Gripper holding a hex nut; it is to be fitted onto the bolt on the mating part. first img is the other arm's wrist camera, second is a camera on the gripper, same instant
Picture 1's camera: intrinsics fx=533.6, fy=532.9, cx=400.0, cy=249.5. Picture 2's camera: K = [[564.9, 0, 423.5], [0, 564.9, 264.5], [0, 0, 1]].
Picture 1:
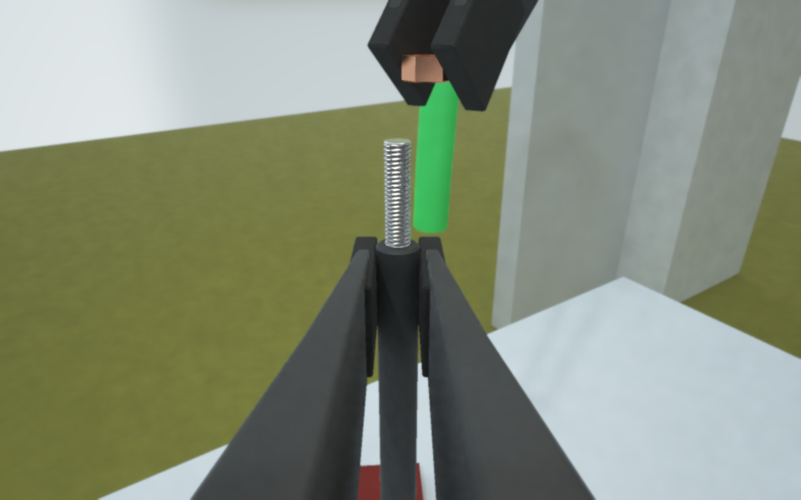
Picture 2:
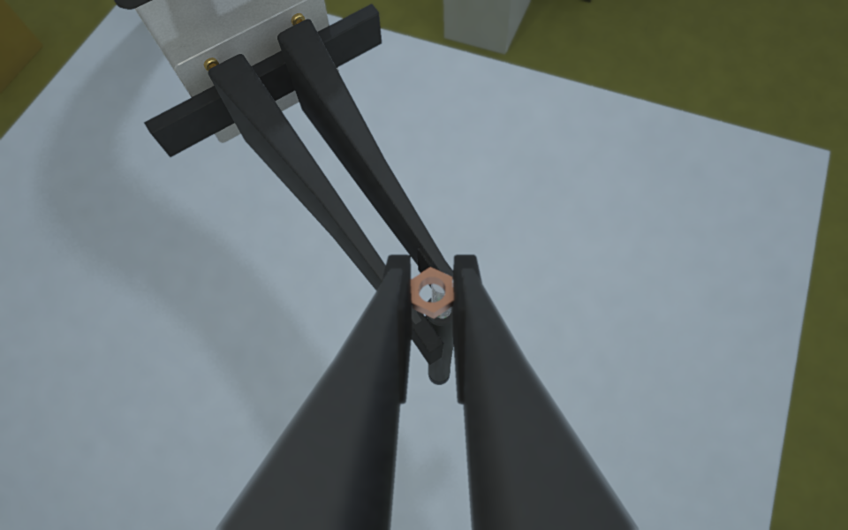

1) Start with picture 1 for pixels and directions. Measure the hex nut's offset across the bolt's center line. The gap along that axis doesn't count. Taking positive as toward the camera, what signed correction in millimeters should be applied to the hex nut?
+4.8 mm
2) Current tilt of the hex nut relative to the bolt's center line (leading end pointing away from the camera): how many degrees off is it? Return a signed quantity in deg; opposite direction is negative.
0
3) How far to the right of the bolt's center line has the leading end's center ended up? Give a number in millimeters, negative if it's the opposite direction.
6.3
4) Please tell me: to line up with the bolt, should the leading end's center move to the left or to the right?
Left
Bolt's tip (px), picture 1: (397, 140)
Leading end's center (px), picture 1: (427, 81)
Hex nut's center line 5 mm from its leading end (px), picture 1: (428, 56)
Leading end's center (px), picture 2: (432, 296)
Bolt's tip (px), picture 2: (442, 283)
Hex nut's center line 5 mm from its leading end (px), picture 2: (432, 289)
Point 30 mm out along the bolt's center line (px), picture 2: (444, 236)
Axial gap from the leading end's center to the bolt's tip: 11.7 mm
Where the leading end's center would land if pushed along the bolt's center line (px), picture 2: (432, 310)
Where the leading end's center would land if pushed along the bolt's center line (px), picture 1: (426, 136)
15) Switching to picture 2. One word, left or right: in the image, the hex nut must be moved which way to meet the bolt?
right
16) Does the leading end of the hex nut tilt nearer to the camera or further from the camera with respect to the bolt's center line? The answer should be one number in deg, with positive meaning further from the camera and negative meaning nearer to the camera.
0
